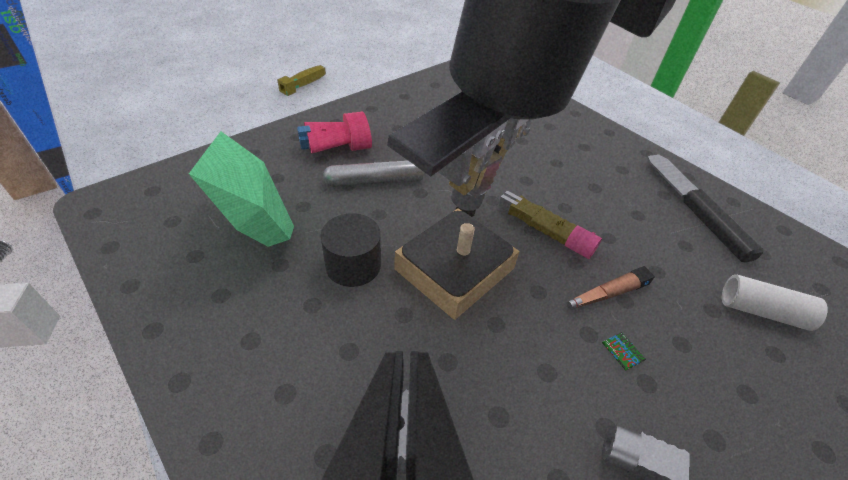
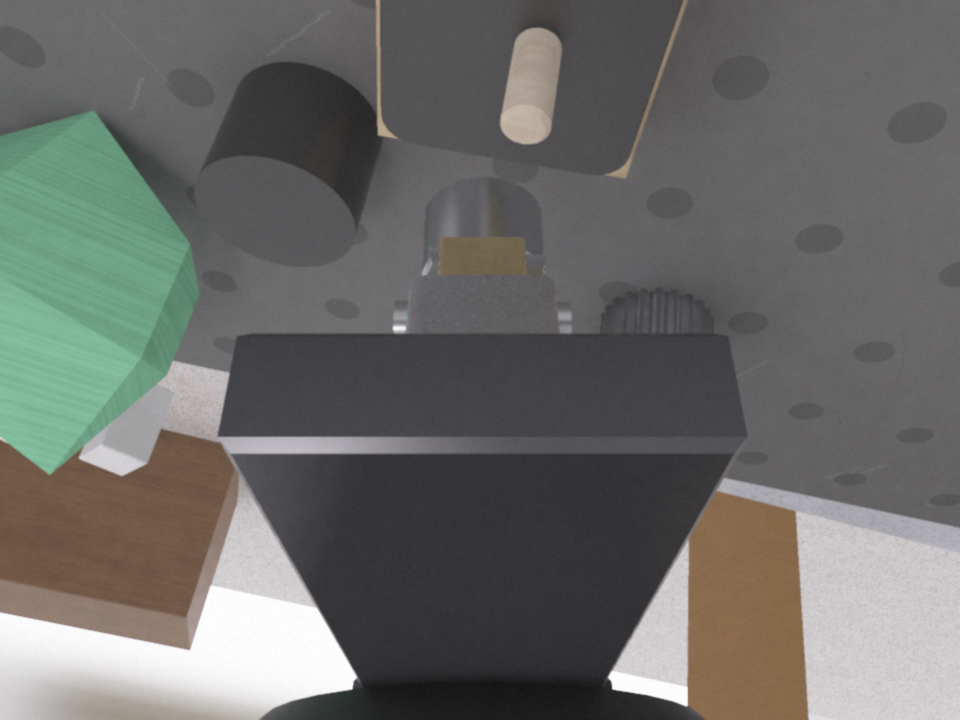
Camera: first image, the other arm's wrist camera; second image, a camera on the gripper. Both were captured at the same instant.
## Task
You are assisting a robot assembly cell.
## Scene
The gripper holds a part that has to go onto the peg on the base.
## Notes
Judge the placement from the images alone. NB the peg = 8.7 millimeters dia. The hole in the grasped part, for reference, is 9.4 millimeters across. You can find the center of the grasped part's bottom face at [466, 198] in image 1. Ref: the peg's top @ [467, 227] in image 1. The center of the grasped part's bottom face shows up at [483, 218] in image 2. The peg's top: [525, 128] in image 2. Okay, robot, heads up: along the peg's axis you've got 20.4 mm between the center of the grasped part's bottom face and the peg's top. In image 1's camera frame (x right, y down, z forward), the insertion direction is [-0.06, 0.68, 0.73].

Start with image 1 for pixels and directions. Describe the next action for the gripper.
Tilt the part's back end 7° left and 3° farther from the camera, pivoting on its leading end. Move the part 3.8 mm right and 1.8 mm closer to the camera. Then push it straight on.
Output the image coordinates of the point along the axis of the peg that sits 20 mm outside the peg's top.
[472, 202]
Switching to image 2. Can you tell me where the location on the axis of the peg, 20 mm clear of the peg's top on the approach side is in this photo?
[510, 217]
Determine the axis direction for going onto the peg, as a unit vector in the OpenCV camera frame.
[0.14, -0.84, 0.52]
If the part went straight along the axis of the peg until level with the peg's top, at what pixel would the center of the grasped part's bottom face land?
[500, 127]
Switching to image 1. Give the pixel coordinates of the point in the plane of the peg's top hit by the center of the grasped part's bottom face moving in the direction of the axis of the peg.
[461, 224]
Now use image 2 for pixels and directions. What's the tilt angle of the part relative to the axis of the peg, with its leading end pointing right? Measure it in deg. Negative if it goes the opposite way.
-8
